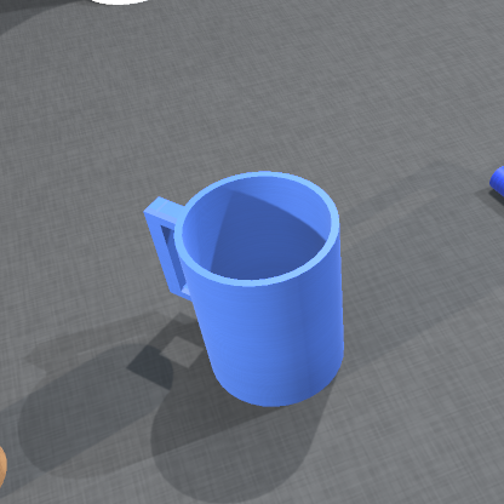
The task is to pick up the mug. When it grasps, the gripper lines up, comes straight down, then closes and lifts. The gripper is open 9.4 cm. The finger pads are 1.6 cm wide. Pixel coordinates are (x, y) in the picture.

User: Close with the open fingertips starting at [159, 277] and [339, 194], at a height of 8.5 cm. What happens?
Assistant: It's held firmly, and lifts cleanly.
